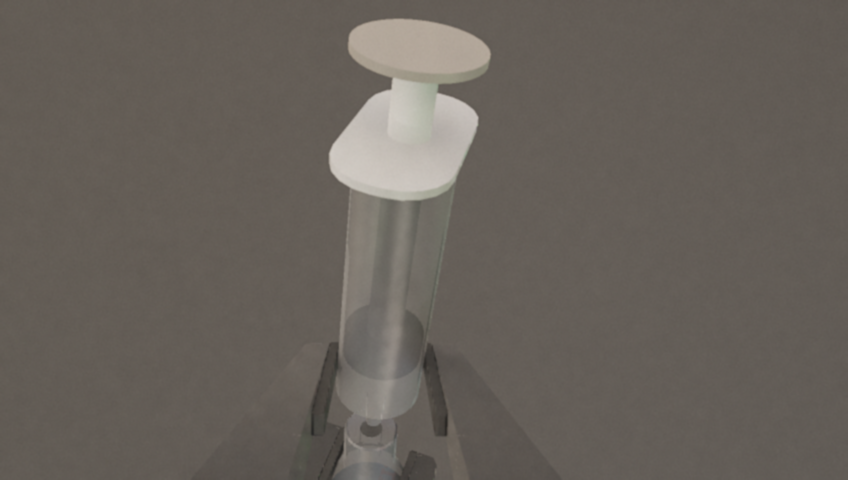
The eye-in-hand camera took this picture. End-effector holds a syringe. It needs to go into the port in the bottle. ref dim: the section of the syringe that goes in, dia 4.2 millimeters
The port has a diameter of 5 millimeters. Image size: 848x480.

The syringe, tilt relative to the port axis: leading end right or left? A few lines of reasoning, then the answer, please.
Leading end at (373, 420)
50 mm back along its center line: (395, 241)
If it were straight, that would be at (384, 239)
The difference has a component of 11.6 px right
At about 5.53 px/mm, that's 11.6 / 5.53 = 2.1 mm
Its rear end leans asin(2.1 / 50) = 2° that way, so its leading end points left
So: Left

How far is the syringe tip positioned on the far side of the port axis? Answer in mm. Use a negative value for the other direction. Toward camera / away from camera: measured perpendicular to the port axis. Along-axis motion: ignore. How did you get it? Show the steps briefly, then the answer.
Leading end at (373, 420), port at (371, 428)
Gap along the axis ≈ 0.9 mm
Pushed straight in, it lands at (373, 422)
Its miss has a component of 5.6 px away from the camera
Scale that way ≈ 3.59 px/mm
Offset = 5.6 / 3.59 = 1.6 mm
So: 1.6
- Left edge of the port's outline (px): (360, 427)
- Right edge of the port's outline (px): (382, 428)
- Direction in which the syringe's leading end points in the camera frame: [-0.12, 0.80, 0.59]
